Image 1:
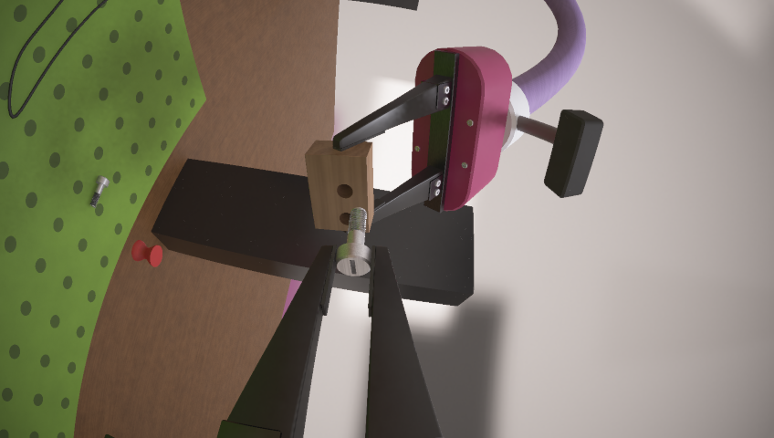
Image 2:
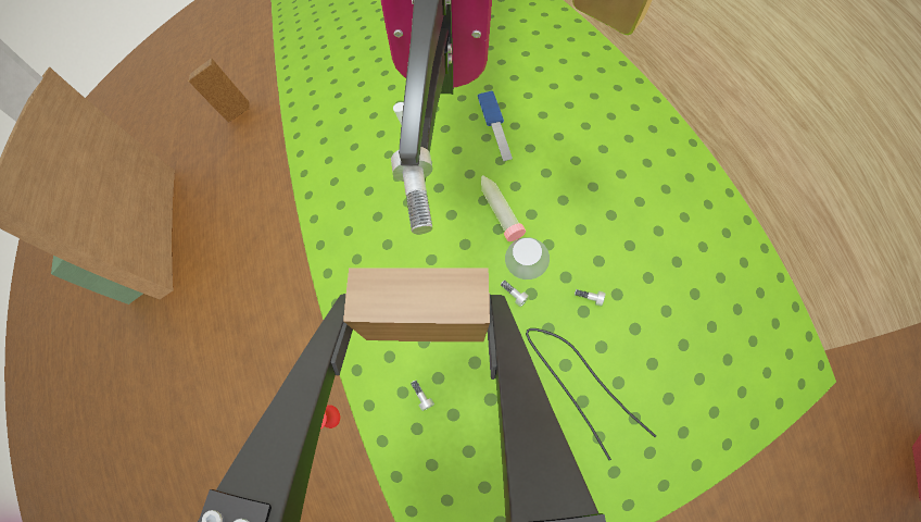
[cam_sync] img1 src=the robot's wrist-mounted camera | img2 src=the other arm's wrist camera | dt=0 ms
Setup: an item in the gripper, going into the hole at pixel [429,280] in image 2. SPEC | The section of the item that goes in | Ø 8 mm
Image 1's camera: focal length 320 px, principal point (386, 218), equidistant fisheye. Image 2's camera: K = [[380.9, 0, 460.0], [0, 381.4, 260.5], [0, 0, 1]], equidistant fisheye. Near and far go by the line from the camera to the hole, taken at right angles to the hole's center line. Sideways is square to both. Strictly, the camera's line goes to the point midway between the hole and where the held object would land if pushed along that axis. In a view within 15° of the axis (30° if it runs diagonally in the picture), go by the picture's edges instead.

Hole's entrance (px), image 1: (344, 191)
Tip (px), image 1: (358, 212)
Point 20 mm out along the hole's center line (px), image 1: (335, 213)
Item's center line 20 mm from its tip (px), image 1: (355, 245)
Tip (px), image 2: (422, 230)
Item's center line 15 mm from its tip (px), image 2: (416, 192)
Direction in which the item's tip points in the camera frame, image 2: [0.19, 0.94, -0.29]
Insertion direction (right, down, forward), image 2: [0.00, 0.92, -0.39]
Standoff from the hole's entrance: 15 mm
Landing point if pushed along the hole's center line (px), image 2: (420, 270)
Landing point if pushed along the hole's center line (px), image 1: (363, 196)

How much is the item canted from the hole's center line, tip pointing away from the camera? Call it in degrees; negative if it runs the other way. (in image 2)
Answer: 5

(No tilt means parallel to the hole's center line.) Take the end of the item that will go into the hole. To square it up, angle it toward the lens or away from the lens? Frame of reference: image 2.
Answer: Toward the lens

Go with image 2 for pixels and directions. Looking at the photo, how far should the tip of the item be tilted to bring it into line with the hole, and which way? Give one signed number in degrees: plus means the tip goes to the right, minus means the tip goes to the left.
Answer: -11°

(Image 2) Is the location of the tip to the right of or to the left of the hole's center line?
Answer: Left

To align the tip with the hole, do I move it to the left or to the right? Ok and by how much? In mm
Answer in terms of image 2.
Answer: Right, 3 mm

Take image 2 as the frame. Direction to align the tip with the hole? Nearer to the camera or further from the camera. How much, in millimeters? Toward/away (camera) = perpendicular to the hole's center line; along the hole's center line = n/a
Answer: Further, 10 mm

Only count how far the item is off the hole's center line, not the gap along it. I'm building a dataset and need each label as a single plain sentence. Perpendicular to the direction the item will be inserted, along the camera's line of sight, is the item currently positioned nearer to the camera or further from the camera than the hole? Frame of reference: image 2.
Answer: It is positioned nearer to the camera.

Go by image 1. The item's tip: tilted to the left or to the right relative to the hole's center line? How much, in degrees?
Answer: Left, 9°

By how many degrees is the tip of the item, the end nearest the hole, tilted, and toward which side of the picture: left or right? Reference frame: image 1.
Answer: 9° to the left
